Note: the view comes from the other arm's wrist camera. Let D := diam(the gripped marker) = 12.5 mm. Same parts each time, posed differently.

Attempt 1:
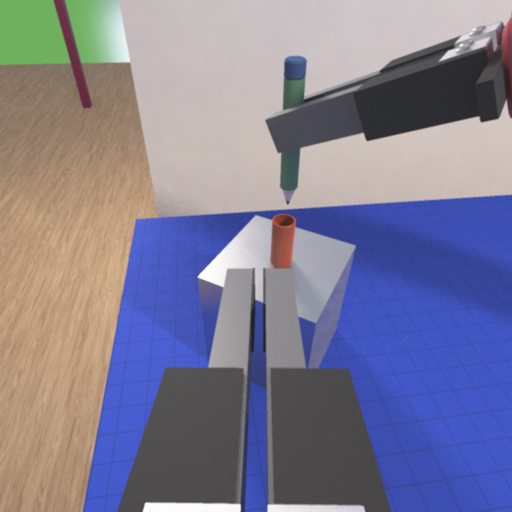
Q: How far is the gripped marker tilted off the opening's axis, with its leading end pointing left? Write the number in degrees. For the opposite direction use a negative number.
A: -1.2
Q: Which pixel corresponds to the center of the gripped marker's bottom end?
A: [287, 204]
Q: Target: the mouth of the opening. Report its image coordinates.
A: [284, 220]

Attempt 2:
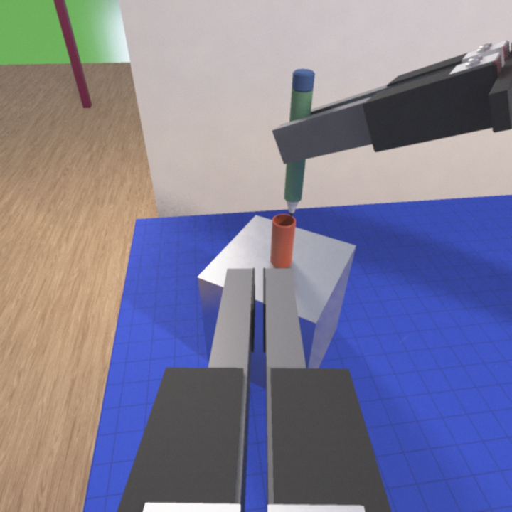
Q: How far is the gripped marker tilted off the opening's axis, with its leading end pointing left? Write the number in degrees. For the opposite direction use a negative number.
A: 0.0
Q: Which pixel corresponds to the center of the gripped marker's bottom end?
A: [291, 216]
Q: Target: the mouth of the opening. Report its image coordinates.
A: [284, 220]

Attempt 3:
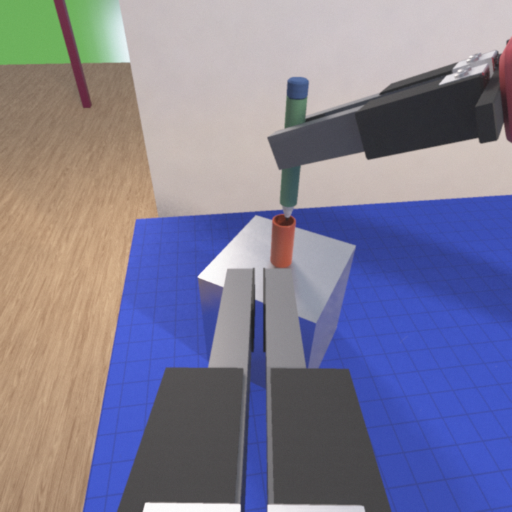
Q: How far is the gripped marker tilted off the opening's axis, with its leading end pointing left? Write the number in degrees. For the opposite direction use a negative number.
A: 0.0
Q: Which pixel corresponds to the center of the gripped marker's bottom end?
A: [286, 220]
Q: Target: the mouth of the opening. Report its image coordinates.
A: [284, 220]

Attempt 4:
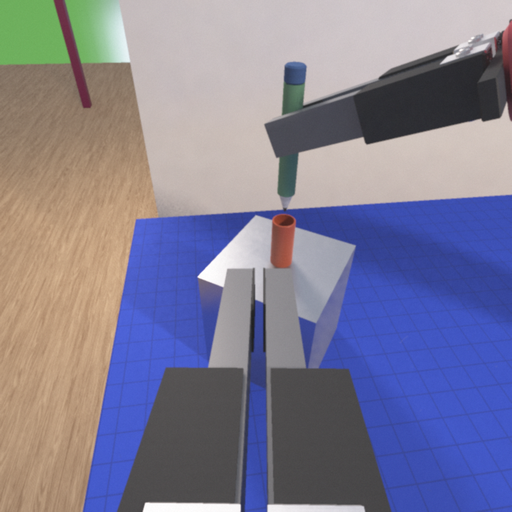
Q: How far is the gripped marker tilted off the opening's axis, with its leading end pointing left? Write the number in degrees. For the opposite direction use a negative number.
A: 0.0
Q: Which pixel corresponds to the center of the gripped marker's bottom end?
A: [284, 211]
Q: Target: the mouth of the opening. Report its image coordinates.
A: [284, 220]

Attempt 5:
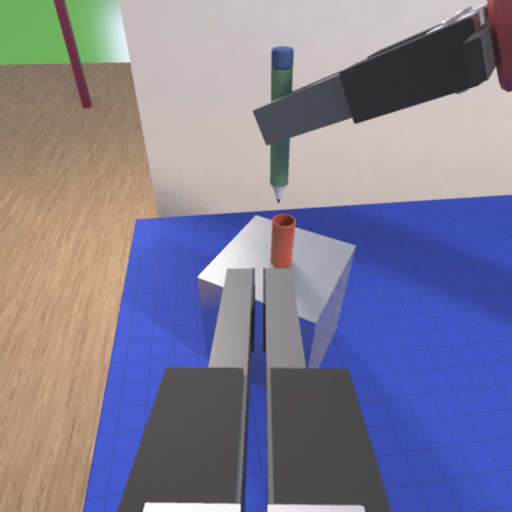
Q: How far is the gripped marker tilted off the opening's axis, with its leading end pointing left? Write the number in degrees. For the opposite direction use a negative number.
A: -1.7
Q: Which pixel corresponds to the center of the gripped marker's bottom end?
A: [278, 202]
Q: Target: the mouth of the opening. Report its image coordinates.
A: [284, 220]

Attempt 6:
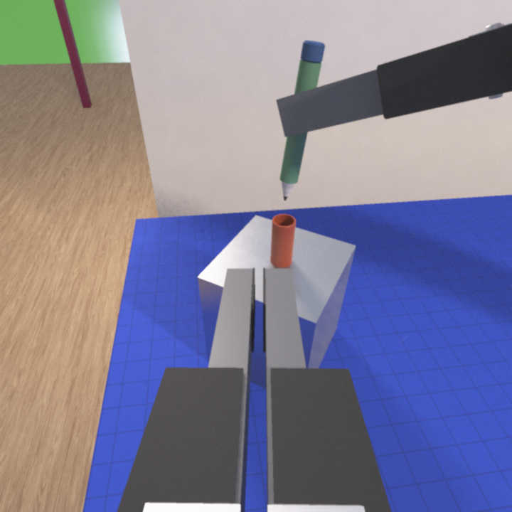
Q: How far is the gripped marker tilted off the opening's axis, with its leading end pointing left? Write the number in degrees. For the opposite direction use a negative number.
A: 5.8
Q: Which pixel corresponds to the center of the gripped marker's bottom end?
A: [284, 200]
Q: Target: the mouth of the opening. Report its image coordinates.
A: [284, 220]
